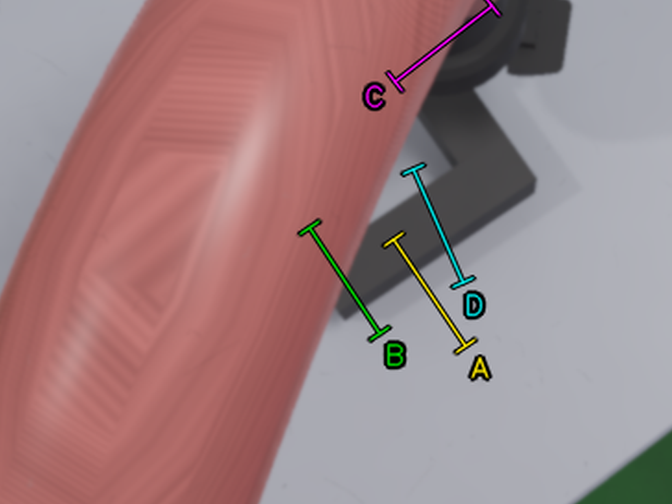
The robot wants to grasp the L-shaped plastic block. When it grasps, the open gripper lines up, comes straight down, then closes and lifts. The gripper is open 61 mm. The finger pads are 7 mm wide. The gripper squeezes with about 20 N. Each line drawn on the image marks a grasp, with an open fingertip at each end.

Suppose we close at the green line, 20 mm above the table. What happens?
It's held firmly, and lifts cleanly.
